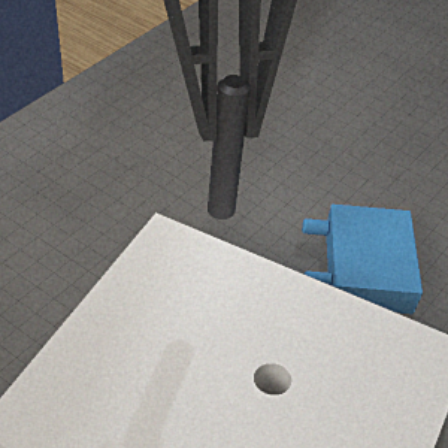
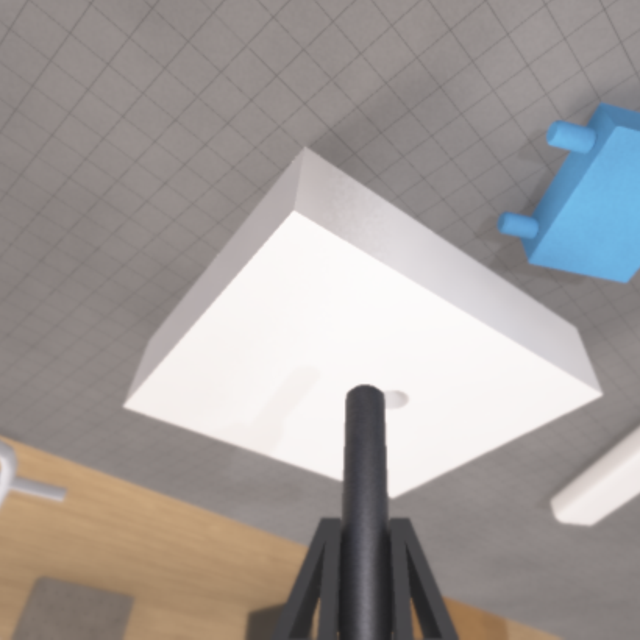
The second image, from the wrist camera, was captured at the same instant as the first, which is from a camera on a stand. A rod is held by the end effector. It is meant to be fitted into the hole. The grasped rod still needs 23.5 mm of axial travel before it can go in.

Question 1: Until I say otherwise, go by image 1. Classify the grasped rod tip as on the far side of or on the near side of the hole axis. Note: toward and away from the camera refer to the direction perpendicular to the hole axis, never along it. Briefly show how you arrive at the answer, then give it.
Image 1: tip at [221, 212], hole at [272, 379]
Image 2: tip at [365, 391], hole at [391, 399]
Let g be the gap along the axis, d the offset away from image 1's camera, and s the offset to the right in image 1
s ≈ -21.0 mm
In image 1 it looks 41.5 mm out along the axis: 0.57 g + 0.82 d + 0.07 s = 41.5
In image 2 it looks -1.8 mm out along the axis: 0.85 g - 0.48 d + 0.21 s = -1.8
Solving: g = 23.5 mm, d = 36.1 mm
Answer: far side
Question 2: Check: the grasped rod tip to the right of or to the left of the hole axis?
left
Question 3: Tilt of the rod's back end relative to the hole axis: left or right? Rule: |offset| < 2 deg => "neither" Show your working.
Tip at [221, 212]
30 mm back along its center line: [230, 123]
If it were straight, that would be at [230, 123]
The difference has a component of 0.0 px left
At about 4.06 px/mm, that's 0.0 / 4.06 = 0.0 mm
Its back end leans asin(0.0 / 30) = 0° that way
Answer: neither
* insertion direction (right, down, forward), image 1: [-0.06, 0.61, 0.79]
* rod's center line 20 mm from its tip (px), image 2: [365, 494]
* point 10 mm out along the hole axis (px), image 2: [393, 432]
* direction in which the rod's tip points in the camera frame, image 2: [0.00, -0.68, 0.73]
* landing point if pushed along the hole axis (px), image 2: [365, 303]
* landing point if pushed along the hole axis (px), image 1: [215, 270]
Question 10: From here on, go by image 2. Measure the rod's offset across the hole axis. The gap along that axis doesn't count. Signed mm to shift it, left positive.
-6.2 mm
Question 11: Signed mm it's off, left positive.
6.2 mm
